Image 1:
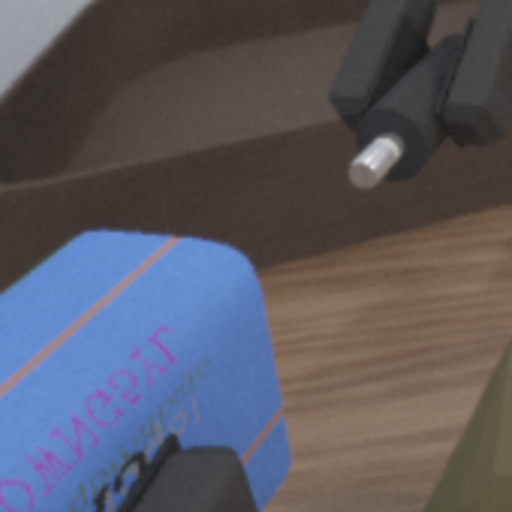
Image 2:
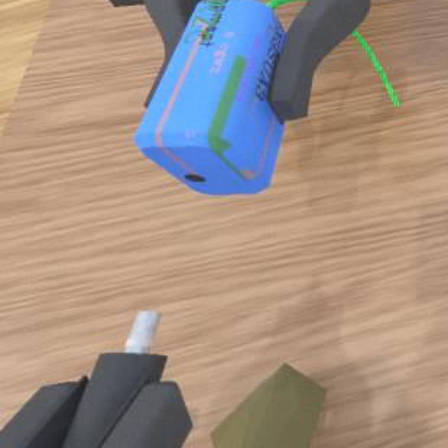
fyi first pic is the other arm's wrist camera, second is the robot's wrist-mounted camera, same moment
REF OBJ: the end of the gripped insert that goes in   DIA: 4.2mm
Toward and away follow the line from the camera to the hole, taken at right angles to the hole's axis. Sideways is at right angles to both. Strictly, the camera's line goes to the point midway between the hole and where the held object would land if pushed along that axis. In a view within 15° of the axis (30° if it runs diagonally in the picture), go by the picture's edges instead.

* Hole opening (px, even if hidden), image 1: [235, 376]
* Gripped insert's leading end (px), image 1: [362, 175]
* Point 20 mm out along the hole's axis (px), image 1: [345, 248]
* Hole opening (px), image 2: [195, 178]
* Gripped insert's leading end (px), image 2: [150, 312]
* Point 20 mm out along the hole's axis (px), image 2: [163, 264]
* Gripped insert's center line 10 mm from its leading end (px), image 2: [128, 372]
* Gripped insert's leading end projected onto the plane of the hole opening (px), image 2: [200, 172]
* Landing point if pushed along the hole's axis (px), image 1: [201, 346]
